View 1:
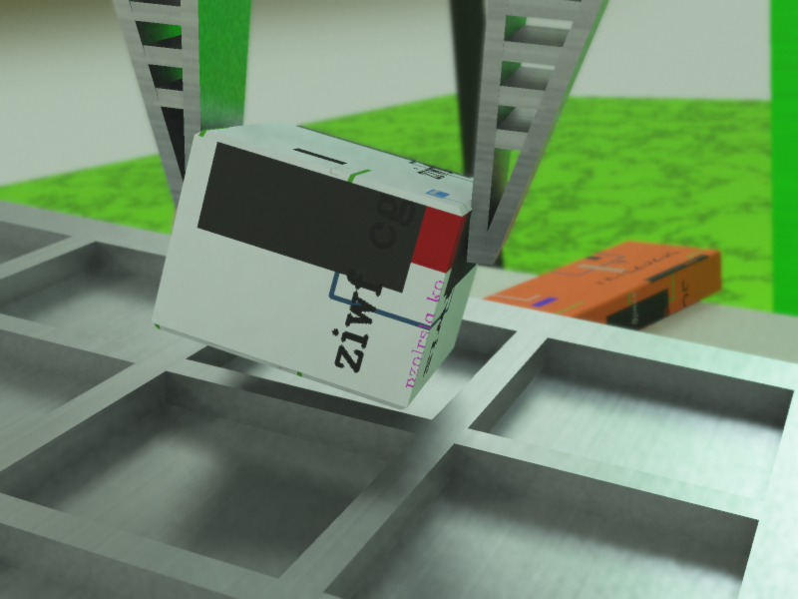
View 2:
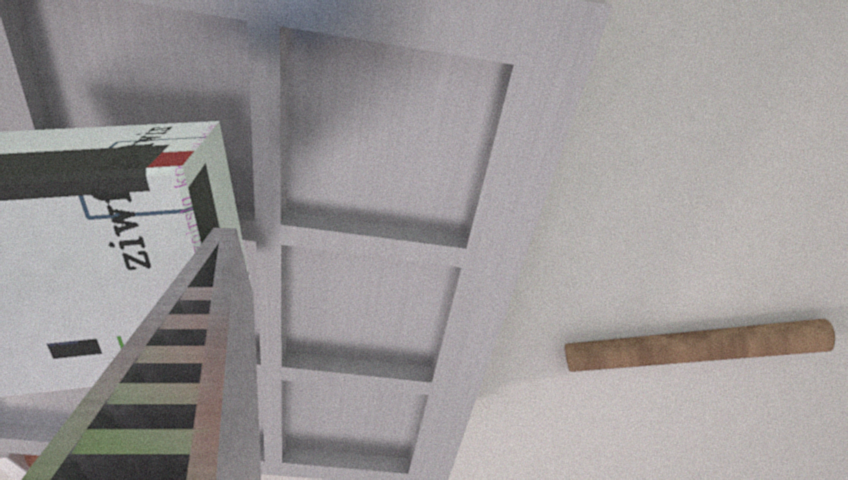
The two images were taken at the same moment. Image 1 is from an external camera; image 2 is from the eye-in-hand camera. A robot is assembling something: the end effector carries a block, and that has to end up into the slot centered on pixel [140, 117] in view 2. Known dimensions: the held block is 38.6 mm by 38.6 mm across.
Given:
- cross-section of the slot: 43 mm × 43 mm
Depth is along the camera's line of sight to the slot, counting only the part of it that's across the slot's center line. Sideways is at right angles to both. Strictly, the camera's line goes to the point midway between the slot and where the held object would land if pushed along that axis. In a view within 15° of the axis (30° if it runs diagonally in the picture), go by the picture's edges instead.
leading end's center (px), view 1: (313, 341)
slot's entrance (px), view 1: (360, 344)
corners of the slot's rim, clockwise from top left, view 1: (185, 359), (305, 285), (517, 331), (431, 419)
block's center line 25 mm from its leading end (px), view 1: (354, 187)
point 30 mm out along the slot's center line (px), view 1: (372, 173)
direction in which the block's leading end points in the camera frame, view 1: [-0.26, 0.94, 0.23]
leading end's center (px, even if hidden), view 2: (141, 217)
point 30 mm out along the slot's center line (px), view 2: (48, 193)
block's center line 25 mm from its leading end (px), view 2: (90, 279)
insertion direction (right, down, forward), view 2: [0.00, -0.58, 0.82]
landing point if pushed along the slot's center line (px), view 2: (156, 200)
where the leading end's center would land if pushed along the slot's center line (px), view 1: (311, 383)

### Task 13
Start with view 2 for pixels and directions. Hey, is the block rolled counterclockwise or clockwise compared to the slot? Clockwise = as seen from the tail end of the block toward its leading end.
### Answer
counterclockwise

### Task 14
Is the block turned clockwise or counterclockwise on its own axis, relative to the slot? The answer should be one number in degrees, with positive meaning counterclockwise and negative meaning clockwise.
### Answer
+9

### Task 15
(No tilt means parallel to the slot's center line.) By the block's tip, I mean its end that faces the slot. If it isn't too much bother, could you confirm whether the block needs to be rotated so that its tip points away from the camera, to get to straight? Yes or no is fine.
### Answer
No

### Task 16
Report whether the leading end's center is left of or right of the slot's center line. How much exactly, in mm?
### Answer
right, 13 mm

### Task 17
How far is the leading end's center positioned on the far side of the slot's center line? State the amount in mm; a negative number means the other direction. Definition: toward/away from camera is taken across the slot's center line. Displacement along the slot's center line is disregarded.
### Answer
+14

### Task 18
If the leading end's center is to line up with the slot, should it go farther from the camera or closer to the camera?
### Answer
closer

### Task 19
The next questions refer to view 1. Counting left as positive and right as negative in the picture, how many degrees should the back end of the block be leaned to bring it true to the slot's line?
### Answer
11°

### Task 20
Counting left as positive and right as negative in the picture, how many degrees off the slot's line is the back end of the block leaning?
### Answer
-11°
